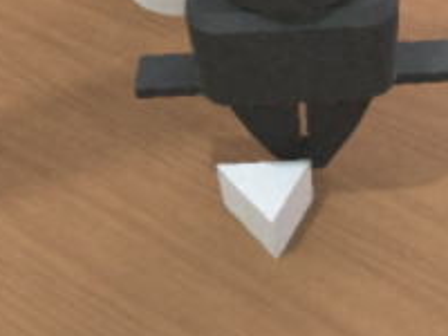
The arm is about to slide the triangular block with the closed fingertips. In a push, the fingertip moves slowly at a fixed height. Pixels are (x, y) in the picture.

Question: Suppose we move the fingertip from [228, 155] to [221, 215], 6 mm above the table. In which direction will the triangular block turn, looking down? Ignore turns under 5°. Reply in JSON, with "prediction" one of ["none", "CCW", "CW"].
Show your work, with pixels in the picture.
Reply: In the picture, it goes mostly down.
The center of mass is at [268, 201]. Projected to the push's height, it's at [270, 211].
The push's line passes left of the center of mass.
Pushing down, left of the center of mass, turns it counterclockwise.
Answer: {"prediction": "CCW"}
